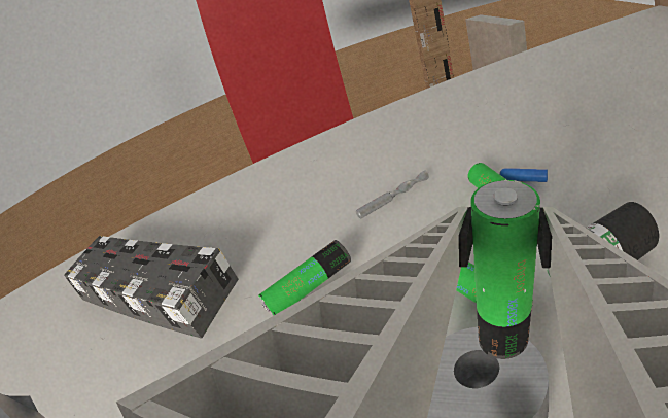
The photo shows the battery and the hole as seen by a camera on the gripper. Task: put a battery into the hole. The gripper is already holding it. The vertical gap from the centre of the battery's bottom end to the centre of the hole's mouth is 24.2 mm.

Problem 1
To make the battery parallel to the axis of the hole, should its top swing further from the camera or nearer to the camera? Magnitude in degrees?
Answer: 1.3 degrees further
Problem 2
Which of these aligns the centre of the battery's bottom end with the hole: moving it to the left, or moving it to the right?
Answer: left
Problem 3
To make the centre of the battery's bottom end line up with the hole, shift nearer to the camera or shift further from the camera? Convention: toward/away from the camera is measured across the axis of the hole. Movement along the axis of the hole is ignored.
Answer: further
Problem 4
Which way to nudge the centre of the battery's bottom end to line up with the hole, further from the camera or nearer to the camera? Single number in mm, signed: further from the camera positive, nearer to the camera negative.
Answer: 4.1
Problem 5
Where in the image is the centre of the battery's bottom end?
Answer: x=503, y=338
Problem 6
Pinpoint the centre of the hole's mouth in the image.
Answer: x=476, y=368
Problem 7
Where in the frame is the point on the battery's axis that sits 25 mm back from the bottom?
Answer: x=504, y=296
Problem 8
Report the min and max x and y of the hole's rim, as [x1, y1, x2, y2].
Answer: [453, 350, 499, 388]
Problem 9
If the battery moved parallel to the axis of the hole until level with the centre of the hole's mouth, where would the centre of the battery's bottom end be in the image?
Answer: x=508, y=370
